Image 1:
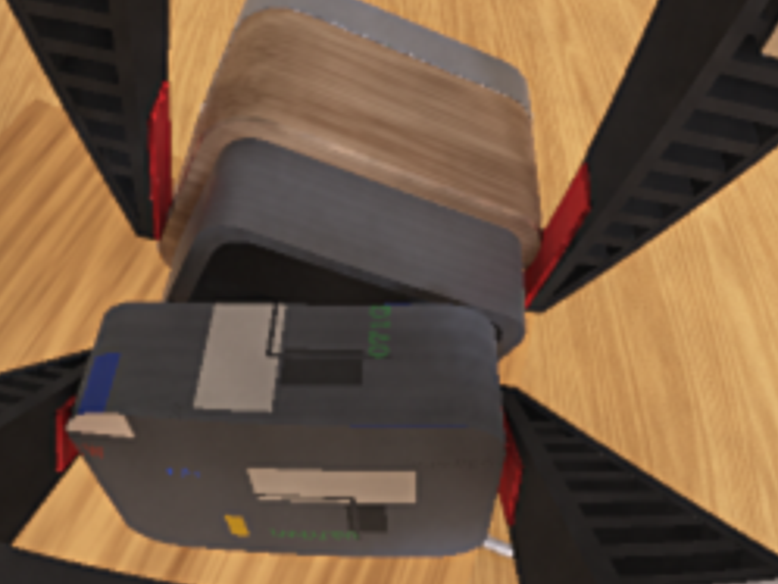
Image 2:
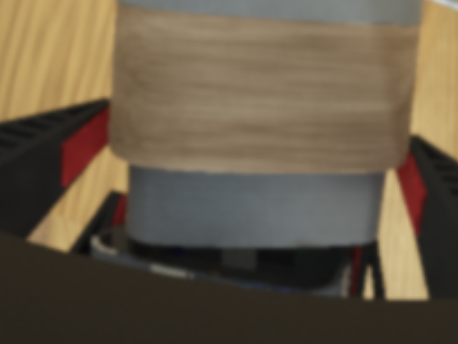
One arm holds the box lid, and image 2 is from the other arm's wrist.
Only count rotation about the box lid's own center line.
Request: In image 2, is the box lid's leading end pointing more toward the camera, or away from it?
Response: Toward
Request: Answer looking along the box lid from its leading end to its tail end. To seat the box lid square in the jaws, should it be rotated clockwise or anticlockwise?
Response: Anticlockwise
